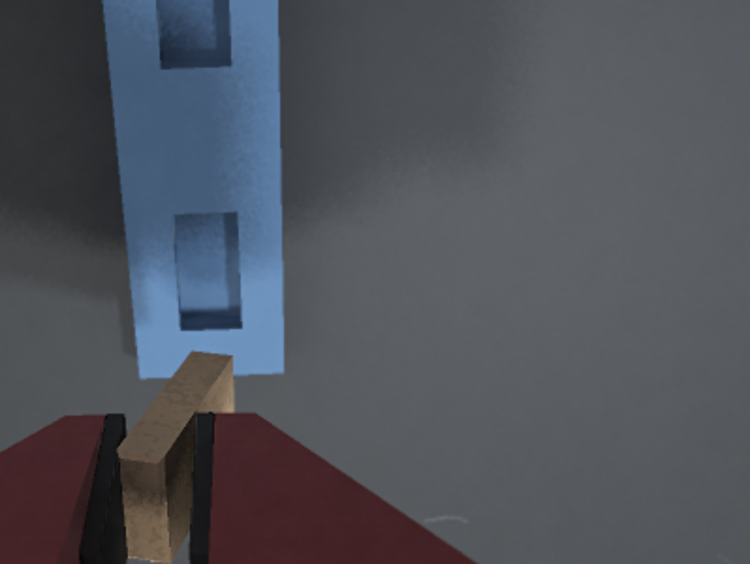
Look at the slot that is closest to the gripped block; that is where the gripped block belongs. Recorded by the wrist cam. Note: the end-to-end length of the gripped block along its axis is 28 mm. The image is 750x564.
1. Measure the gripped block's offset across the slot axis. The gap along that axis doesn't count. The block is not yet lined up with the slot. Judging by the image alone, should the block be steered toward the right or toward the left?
Toward the left
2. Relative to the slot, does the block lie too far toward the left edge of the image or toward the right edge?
It lies too far toward the right edge.
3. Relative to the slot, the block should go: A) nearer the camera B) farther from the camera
A
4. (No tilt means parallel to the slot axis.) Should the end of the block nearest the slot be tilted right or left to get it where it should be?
left
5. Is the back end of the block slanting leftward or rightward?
It slants leftward.
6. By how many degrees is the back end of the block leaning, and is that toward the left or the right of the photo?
17°, toward the left.
